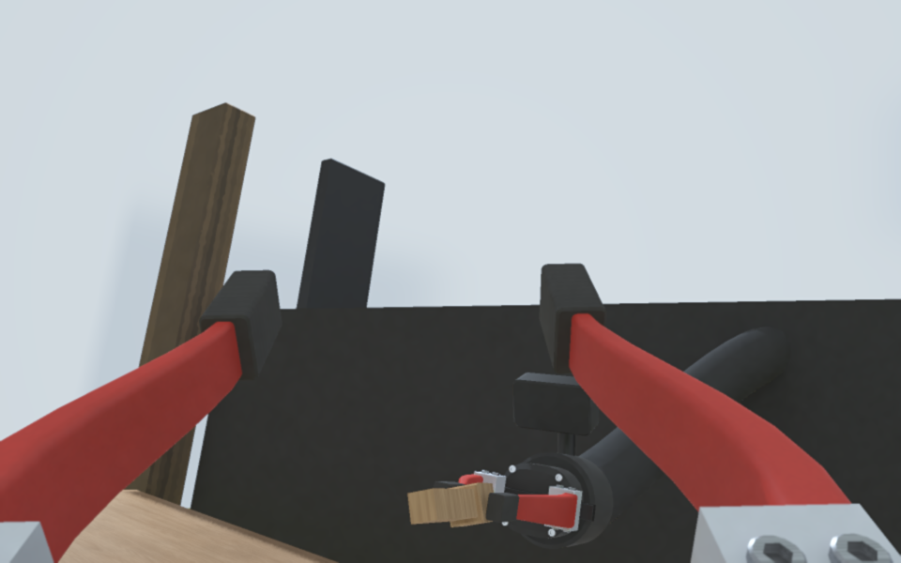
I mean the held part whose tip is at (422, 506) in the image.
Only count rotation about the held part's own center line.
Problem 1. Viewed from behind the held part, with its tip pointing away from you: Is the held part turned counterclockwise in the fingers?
No

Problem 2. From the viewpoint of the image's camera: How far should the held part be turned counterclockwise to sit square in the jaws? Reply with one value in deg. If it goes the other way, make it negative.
-20

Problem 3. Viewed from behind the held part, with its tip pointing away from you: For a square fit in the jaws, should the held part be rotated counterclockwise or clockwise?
Counterclockwise

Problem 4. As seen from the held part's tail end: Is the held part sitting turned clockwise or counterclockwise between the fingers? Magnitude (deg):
Clockwise, 20 deg
